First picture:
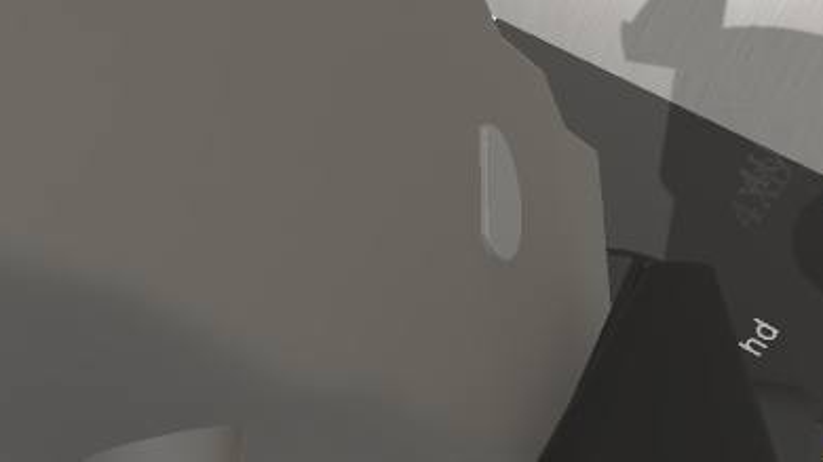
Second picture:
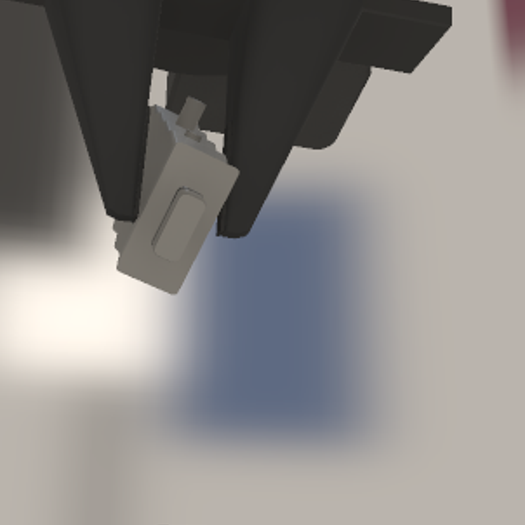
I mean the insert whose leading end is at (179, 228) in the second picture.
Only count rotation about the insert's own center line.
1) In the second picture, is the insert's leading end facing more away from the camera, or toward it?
toward
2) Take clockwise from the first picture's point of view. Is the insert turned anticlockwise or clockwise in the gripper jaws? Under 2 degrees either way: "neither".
anticlockwise
